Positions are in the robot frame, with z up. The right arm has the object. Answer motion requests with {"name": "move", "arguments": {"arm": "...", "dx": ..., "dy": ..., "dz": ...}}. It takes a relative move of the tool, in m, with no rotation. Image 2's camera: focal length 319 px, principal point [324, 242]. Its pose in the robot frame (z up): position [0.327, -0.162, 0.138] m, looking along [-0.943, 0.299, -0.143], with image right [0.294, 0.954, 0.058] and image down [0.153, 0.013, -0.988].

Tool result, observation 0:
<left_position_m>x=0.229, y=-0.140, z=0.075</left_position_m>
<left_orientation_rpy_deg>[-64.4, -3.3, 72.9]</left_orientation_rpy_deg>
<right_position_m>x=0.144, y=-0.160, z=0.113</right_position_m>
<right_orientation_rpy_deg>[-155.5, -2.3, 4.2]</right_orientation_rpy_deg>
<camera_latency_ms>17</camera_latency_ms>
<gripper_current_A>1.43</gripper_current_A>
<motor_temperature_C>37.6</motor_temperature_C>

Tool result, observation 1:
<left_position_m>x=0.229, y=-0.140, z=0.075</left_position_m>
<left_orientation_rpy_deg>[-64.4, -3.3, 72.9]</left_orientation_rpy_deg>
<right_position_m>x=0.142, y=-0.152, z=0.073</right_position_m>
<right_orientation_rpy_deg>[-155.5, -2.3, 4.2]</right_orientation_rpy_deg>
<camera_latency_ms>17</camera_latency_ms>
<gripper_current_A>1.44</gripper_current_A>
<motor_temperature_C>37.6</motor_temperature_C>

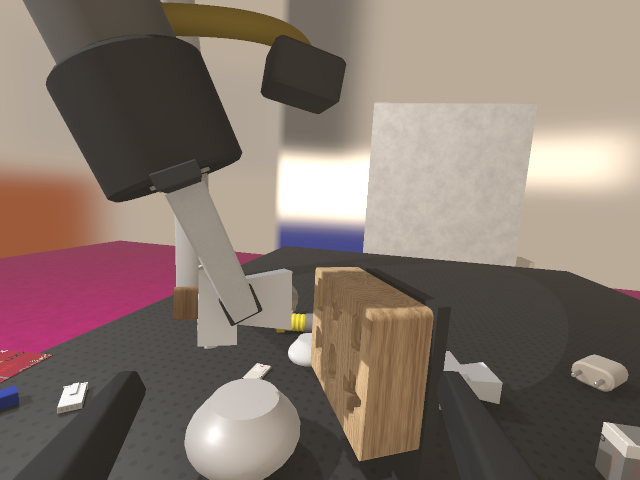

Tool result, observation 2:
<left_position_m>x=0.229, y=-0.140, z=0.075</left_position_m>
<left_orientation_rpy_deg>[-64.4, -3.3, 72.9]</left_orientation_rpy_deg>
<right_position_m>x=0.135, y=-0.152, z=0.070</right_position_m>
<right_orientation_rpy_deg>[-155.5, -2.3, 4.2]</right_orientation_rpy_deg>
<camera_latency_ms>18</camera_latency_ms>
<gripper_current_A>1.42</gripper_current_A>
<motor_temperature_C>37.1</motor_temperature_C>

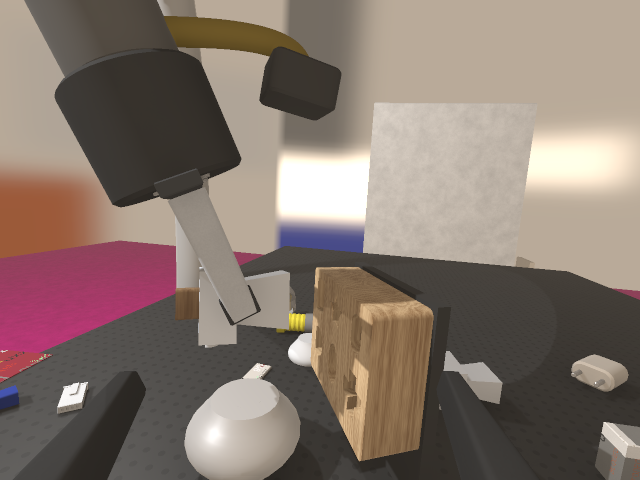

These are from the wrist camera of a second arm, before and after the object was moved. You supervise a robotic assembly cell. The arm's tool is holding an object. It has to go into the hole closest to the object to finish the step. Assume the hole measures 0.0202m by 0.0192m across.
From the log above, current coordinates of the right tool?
x=0.135, y=-0.152, z=0.070
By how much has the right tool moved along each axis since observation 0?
x=-0.009, y=0.008, z=-0.043
